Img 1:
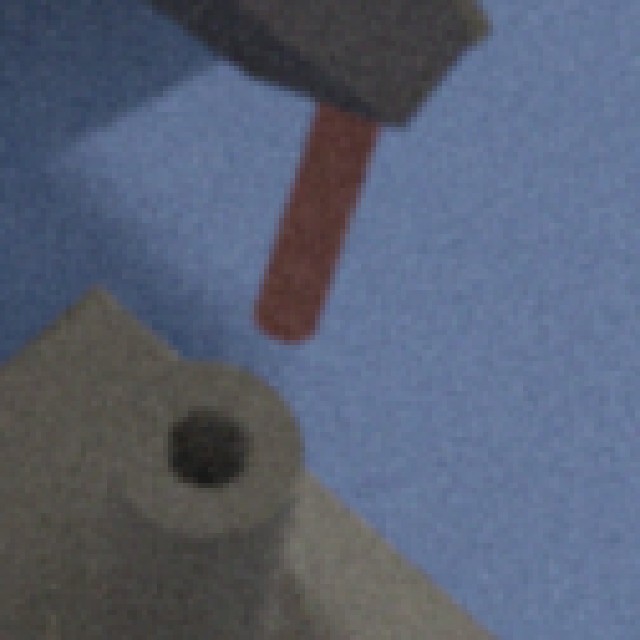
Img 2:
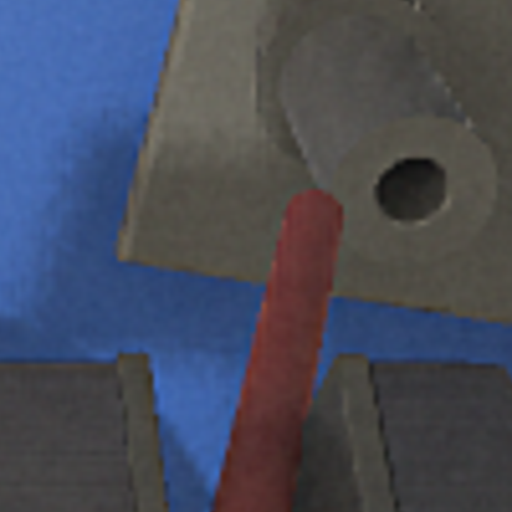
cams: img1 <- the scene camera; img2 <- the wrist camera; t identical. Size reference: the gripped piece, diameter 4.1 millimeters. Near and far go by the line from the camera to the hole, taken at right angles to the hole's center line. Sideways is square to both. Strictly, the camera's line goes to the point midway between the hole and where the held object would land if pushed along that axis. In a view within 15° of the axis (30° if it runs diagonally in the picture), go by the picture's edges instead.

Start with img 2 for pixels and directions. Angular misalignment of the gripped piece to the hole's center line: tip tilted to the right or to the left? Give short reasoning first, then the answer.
Tip at (314, 216)
30 mm back along its center line: (269, 427)
If it were straight, that would be at (406, 431)
The difference has a component of 120.5 px to the left
At about 18.11 px/mm, that's 120.5 / 18.11 = 6.7 mm
Its back end leans asin(6.7 / 30) = 13° that way, so its tip points to the right
Answer: right

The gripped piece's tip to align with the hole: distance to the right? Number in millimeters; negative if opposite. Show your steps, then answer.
Tip at (314, 216), hole at (413, 192)
Gap along the axis ≈ 4.7 mm
Pushed straight in, it lands at (303, 190)
Its miss has a component of 97.8 px to the left
Scale that way ≈ 14.46 px/mm
Offset = 97.8 / 14.46 = 6.8 mm
Answer: +6.8

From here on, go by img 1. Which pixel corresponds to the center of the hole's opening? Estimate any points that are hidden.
(205, 447)

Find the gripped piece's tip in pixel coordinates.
(285, 318)

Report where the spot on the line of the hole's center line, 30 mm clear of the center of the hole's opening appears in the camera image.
(242, 205)

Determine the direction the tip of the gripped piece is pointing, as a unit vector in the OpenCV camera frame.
[-0.12, 0.72, 0.68]

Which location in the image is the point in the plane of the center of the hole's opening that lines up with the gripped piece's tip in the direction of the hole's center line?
(279, 354)
